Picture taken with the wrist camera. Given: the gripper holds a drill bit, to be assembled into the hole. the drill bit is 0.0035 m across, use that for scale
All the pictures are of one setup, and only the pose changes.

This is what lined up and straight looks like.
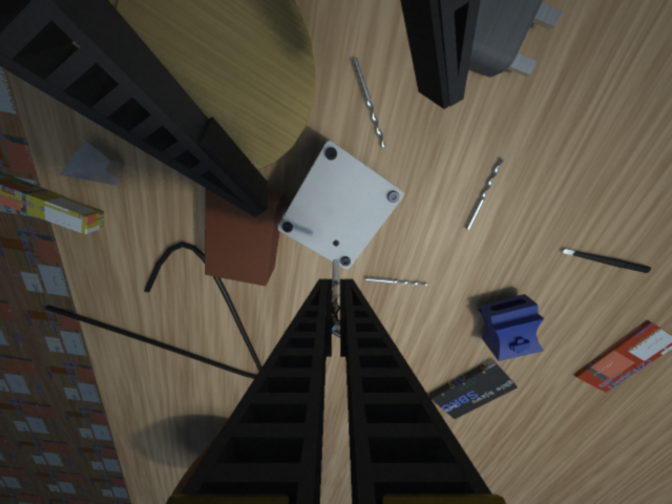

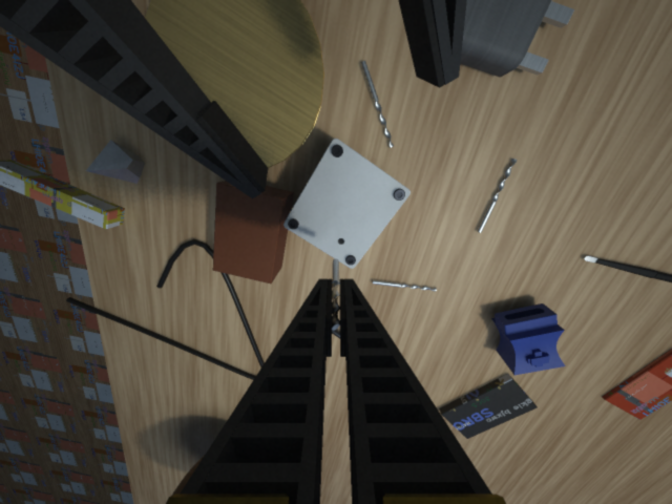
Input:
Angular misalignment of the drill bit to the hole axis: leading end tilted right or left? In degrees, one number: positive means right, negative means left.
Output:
-4

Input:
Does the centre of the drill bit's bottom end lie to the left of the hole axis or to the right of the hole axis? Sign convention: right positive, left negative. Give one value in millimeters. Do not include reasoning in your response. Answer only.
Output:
-1

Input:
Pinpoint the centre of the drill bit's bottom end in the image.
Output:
(335, 261)

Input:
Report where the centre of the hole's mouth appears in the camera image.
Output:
(341, 241)

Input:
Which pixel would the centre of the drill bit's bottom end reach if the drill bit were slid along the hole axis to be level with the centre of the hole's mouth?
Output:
(338, 245)

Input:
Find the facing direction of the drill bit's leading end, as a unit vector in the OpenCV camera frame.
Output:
[0.00, -0.41, 0.91]

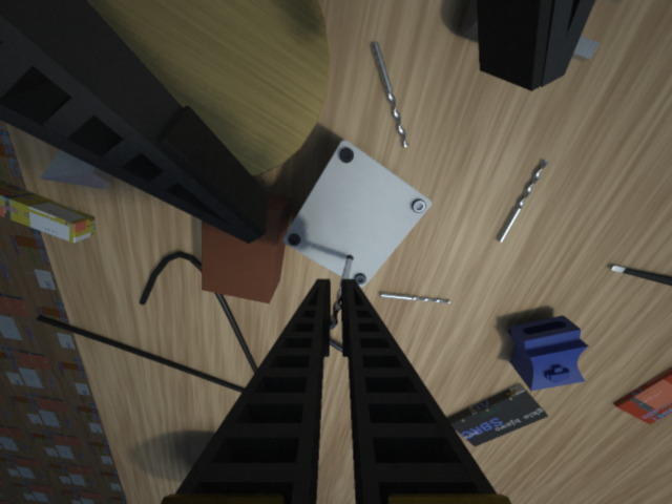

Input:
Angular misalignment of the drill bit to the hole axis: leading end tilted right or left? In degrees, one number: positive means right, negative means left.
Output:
+8

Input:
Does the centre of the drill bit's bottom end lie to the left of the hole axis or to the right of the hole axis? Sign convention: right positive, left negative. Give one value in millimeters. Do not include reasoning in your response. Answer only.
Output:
0

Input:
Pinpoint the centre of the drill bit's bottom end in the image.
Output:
(349, 261)

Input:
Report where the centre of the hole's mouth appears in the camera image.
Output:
(349, 258)

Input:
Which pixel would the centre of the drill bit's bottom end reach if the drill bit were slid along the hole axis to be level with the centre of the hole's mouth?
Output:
(349, 258)

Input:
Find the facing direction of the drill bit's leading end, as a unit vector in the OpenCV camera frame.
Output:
[0.16, -0.41, 0.90]

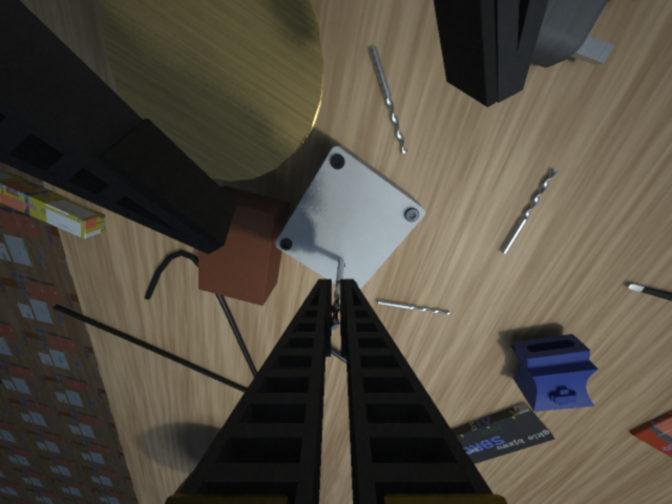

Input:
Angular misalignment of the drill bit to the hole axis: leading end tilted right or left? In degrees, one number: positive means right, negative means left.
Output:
-2

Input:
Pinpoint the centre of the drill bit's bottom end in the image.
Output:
(341, 260)

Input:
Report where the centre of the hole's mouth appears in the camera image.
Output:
(341, 265)

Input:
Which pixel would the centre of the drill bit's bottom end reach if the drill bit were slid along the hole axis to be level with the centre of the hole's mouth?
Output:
(341, 260)

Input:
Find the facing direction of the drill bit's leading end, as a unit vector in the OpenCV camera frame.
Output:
[0.06, -0.41, 0.91]

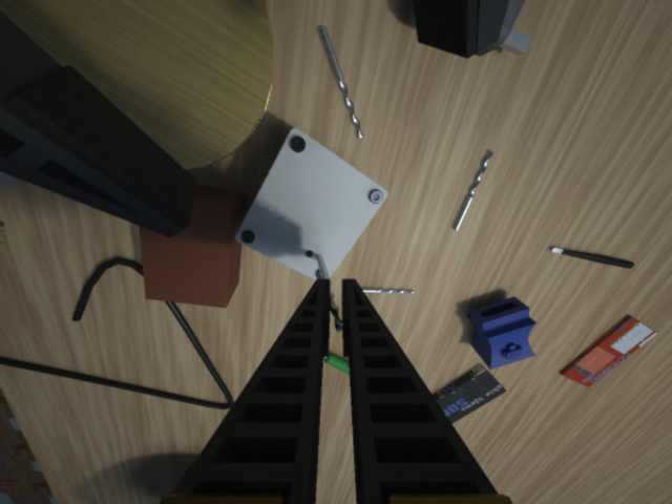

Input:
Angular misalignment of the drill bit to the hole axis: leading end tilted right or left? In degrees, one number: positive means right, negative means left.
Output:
-6

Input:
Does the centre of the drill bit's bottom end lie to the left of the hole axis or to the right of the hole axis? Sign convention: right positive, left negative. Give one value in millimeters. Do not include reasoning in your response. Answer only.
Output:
+5

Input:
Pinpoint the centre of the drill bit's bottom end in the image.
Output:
(319, 257)

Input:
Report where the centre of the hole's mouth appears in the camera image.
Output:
(309, 253)

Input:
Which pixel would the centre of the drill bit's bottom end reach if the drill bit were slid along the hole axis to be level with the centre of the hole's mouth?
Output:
(319, 257)

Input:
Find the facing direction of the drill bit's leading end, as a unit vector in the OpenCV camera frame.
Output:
[-0.20, -0.46, 0.86]

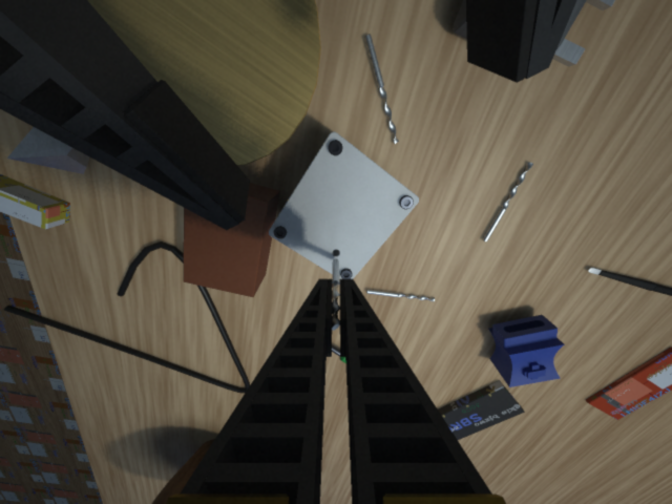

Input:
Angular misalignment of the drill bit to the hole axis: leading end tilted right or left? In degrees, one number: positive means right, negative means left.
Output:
0

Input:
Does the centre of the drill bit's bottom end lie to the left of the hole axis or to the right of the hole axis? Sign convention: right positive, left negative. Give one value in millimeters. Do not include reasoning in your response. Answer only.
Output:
0

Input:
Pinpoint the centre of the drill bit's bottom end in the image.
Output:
(335, 261)

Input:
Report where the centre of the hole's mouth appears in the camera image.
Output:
(336, 253)

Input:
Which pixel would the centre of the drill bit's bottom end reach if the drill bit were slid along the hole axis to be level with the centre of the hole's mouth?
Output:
(335, 258)

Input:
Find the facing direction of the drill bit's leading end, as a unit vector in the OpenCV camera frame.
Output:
[0.00, -0.41, 0.91]

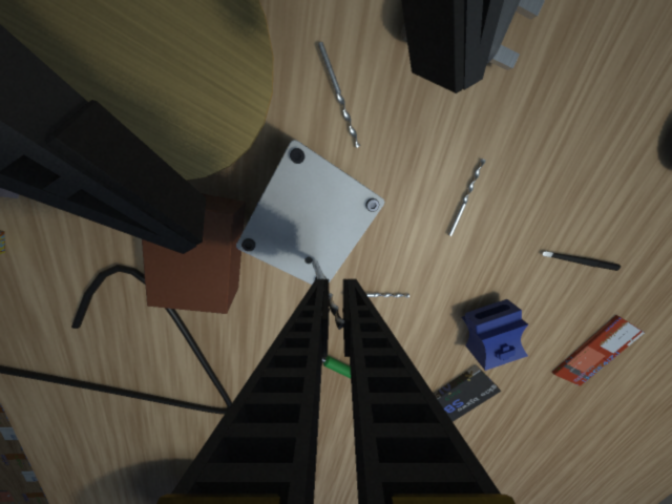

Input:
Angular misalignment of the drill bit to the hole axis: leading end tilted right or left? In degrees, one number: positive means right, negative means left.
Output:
-8

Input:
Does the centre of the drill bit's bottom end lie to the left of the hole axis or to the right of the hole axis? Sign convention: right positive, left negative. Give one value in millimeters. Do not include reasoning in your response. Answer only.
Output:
+3

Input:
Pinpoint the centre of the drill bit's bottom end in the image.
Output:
(314, 262)

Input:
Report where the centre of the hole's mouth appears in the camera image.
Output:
(308, 260)

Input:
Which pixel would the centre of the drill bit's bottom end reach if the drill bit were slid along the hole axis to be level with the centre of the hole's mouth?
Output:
(314, 260)

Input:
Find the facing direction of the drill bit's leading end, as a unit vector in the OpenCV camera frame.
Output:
[-0.26, -0.39, 0.88]

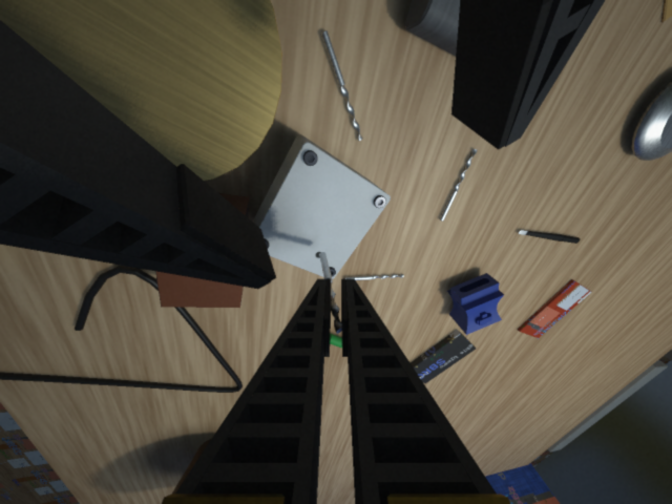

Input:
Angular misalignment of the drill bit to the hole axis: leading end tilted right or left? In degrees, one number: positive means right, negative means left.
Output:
+3

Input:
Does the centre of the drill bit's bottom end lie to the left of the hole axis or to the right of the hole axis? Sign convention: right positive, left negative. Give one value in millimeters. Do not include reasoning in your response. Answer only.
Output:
+2

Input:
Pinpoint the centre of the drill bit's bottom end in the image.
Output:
(322, 254)

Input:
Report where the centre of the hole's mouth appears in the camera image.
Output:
(318, 255)

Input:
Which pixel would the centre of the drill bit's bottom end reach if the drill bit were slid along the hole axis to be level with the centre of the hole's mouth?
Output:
(319, 245)

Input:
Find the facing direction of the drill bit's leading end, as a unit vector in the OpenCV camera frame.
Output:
[-0.16, -0.51, 0.84]
